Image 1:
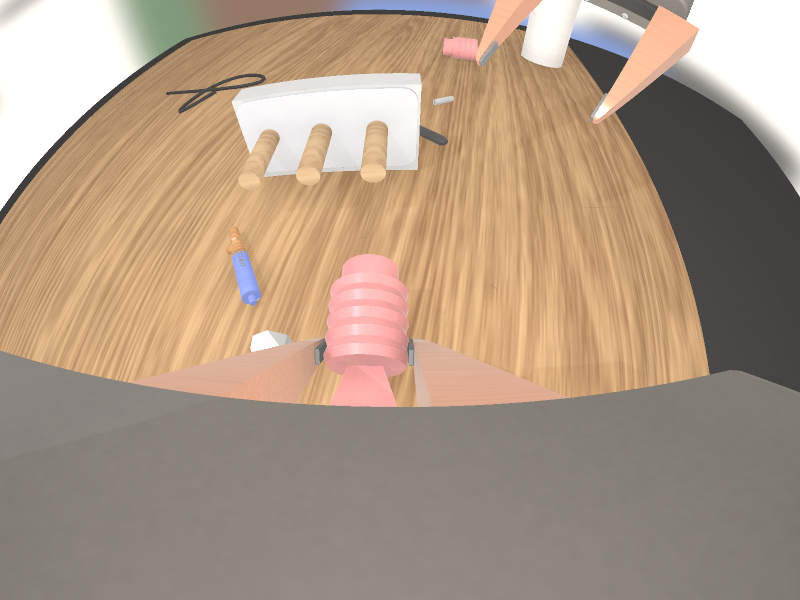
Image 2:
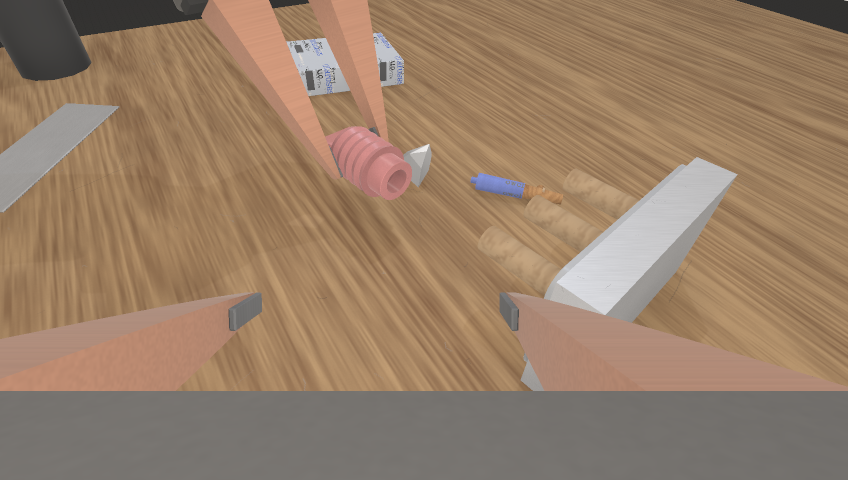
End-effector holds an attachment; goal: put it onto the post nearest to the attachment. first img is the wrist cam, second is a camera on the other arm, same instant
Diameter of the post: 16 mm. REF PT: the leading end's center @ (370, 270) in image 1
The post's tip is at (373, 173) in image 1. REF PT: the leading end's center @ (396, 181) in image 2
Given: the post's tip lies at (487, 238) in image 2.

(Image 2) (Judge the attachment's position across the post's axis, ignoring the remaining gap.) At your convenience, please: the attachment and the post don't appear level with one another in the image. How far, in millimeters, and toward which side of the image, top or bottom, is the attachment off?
Toward the bottom, 2.5 mm

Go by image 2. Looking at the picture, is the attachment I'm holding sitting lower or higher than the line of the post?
lower
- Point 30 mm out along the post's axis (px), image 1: (370, 206)
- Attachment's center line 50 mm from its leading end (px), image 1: (365, 369)
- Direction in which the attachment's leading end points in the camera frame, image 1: [0.00, -0.87, 0.49]
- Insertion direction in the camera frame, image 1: [0.00, -0.87, 0.49]
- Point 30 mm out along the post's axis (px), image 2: (448, 211)
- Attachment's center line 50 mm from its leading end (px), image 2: (349, 148)
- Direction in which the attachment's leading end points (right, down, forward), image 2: [0.69, 0.52, -0.50]
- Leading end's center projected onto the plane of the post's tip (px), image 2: (484, 241)
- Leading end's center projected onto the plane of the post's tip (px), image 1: (377, 174)
